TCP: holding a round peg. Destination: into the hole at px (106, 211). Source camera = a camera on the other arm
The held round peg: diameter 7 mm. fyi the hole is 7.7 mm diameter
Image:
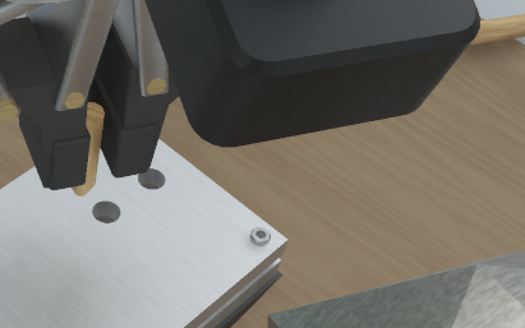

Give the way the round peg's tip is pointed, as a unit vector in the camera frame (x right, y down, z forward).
[-0.16, 0.63, 0.76]
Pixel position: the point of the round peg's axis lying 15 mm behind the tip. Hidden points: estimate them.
[85, 152]
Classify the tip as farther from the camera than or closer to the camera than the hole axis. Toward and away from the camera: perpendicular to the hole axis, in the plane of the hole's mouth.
Closer
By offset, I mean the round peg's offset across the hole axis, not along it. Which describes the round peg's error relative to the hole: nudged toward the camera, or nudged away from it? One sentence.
It's nudged toward the camera.
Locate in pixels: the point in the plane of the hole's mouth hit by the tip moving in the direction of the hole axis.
[77, 222]
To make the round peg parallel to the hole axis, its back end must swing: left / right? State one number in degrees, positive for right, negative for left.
0
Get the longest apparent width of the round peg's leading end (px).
13
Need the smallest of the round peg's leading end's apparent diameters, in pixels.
10
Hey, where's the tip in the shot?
[80, 191]
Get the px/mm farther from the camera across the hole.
2.9
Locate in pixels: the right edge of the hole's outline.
[120, 213]
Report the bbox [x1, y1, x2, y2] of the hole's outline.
[92, 200, 120, 223]
